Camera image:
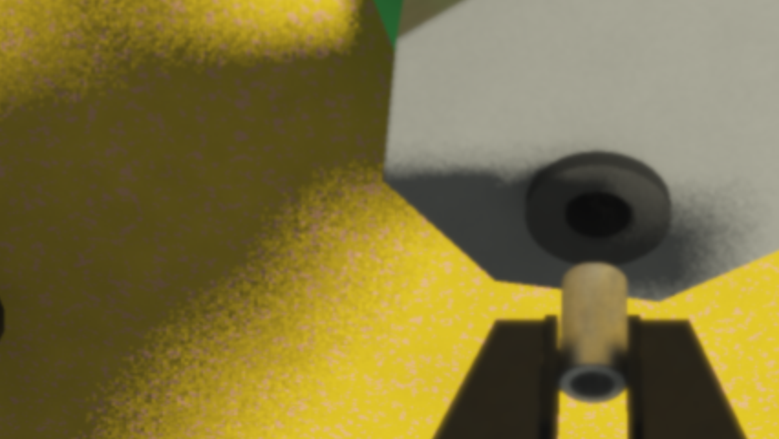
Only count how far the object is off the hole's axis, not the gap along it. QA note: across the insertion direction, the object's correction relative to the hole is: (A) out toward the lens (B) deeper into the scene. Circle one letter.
B
